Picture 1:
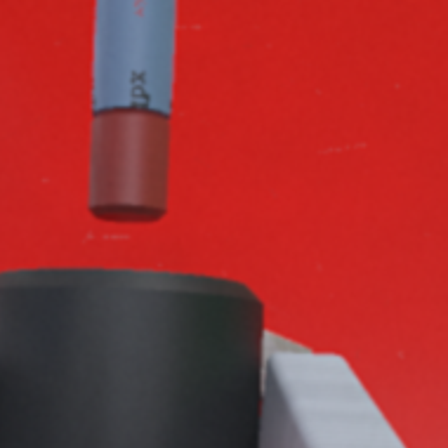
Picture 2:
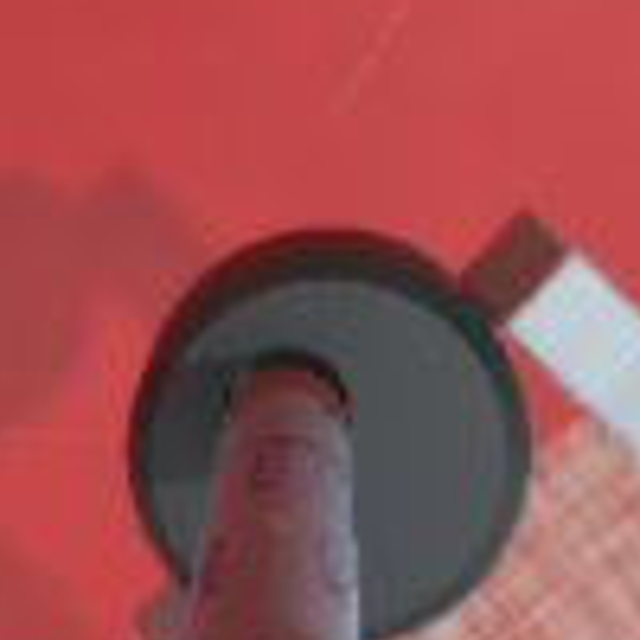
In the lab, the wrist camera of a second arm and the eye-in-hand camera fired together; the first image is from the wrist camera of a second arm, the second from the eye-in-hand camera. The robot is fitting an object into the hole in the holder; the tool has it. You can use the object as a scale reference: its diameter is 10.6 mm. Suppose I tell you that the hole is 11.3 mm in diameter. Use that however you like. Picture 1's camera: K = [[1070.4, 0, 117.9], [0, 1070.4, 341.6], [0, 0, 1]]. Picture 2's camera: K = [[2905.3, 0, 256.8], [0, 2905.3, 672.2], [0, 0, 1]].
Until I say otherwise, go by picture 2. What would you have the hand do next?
It's lined up and straight, so slide it straight in.
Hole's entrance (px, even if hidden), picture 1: [124, 285]
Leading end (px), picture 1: [127, 218]
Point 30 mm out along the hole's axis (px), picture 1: [133, 59]
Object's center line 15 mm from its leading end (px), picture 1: [131, 105]
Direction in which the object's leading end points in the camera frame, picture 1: [-0.04, 1.00, -0.03]
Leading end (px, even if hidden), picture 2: [285, 427]
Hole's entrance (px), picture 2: [286, 410]
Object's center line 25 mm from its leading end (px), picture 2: [281, 480]
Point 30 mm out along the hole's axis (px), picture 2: [282, 471]
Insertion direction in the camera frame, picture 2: [0.02, -0.25, 0.97]
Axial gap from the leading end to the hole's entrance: 8.9 mm
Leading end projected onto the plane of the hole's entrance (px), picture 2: [286, 410]
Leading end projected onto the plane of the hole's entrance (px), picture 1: [124, 285]
